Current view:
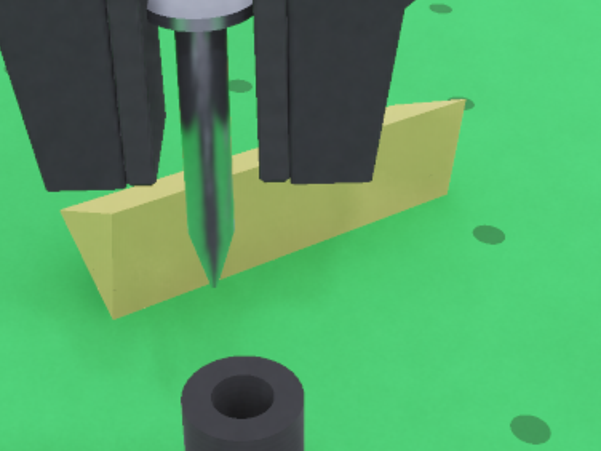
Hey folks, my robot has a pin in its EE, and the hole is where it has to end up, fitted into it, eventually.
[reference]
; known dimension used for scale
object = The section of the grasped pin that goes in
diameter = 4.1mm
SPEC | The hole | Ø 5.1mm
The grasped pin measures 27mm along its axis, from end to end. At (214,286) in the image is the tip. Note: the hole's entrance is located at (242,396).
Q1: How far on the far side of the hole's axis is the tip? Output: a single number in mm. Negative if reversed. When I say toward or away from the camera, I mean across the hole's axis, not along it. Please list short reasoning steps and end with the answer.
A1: Tip at (214,286), hole at (242,396)
Gap along the axis ≈ 1.8 mm
Pushed straight in, it lands at (215,301)
Its miss has a component of 95.7 px away from the camera
Scale that way ≈ 7.69 px/mm
Offset = 95.7 / 7.69 = 12.4 mm
So: 12.4
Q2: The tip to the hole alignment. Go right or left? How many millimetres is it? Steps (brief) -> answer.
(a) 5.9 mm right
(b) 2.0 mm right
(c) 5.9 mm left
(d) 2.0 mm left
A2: Tip at (214,286), hole at (242,396)
Gap along the axis ≈ 1.8 mm
Pushed straight in, it lands at (215,301)
Its miss has a component of 23.1 px left
Scale that way ≈ 11.77 px/mm
Offset = 23.1 / 11.77 = 2.0 mm
So: b
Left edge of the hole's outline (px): (210,397)
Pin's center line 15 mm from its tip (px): (206,139)
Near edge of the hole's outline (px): (244,418)
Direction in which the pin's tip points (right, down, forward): [0.03, 0.83, 0.56]
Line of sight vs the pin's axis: 53°
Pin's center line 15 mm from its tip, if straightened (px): (206,139)
